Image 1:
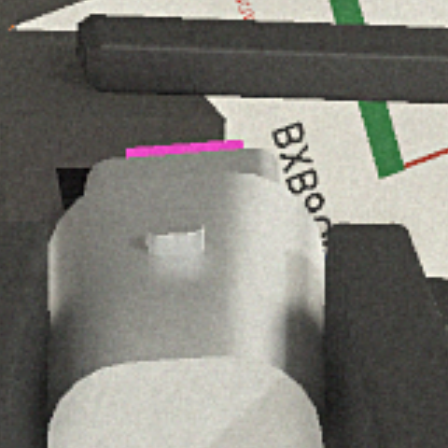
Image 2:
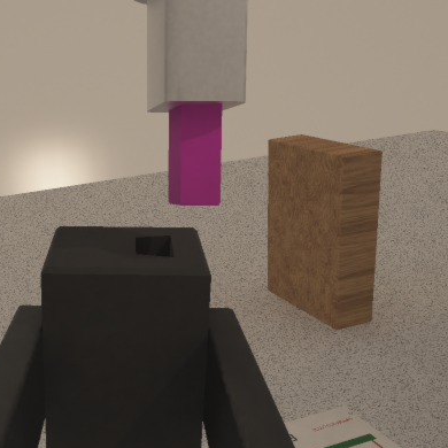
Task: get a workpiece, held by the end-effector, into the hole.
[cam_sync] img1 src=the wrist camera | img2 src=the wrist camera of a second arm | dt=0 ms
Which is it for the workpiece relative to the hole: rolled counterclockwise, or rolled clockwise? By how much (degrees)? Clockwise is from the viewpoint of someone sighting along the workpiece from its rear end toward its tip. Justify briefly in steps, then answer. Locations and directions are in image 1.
Across its tip, its midline runs from (133,174) to (240,165)
Matched to the hole, that would run from (133,166) to (240,173)
So it's rolled about 9° counterclockwise
Answer: 9° counterclockwise

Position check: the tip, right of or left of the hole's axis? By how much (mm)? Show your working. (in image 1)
Tip at (186,170), hole at (110,196)
Gap along the axis ≈ 8.6 mm
Pushed straight in, it lands at (168,146)
Its miss has a component of 57.4 px right
Scale that way ≈ 9.43 px/mm
Offset = 57.4 / 9.43 = 6.1 mm
Answer: 6.1 mm right

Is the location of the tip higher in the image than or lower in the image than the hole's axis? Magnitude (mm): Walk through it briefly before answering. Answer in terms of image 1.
Tip at (186,170), hole at (110,196)
Gap along the axis ≈ 8.6 mm
Pushed straight in, it lands at (168,146)
Its miss has a component of 47.5 px up in the image
Scale that way ≈ 9.19 px/mm
Offset = 47.5 / 9.19 = 5.2 mm
Answer: 5.2 mm higher

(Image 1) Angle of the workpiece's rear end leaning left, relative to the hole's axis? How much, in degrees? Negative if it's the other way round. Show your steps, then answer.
Tip at (186,170)
50 mm back along its center line: (185,371)
If it were straight, that would be at (336,366)
The difference has a component of 147.2 px left
At about 13.66 px/mm, that's 147.2 / 13.66 = 10.8 mm
Its rear end leans asin(10.8 / 50) = 12° that way, so its tip points right
Answer: +12

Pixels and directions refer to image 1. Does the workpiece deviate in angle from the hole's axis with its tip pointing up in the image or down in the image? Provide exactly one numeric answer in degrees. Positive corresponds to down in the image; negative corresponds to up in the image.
0
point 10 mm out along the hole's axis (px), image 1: (128,226)
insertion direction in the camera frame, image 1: [-0.15, -0.28, 0.95]
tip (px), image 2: (192,204)
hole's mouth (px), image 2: (154,245)
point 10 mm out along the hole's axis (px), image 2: (155,186)
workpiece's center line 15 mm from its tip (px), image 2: (193,105)
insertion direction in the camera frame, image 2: [0.00, 0.94, 0.35]
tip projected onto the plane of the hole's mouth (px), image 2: (189,257)

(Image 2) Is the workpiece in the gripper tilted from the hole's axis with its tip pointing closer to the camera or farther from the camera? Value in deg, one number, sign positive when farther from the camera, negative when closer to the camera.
-12

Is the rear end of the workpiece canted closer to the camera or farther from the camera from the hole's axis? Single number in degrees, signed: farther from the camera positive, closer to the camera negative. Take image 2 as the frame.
+12
